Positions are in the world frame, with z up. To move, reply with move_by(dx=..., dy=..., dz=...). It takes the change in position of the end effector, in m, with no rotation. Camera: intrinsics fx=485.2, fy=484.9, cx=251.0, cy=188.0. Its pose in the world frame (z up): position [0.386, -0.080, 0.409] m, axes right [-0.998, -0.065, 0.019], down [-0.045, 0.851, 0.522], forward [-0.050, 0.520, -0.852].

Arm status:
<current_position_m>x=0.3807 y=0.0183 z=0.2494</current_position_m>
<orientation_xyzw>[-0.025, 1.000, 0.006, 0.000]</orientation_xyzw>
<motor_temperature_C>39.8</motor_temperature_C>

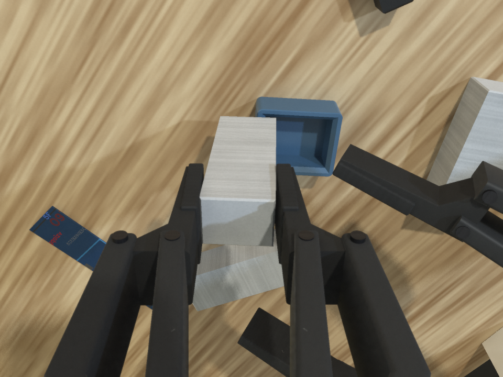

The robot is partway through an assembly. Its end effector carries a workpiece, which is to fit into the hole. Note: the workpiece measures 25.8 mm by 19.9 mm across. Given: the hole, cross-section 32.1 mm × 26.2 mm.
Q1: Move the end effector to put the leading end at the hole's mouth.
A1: move_by(dx=-0.0238, dy=0.0042, dz=-0.0020)
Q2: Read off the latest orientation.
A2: [-0.025, 1.000, 0.006, 0.000]
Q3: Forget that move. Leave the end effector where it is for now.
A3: move_by(dx=0.0000, dy=0.0000, dz=0.0000)
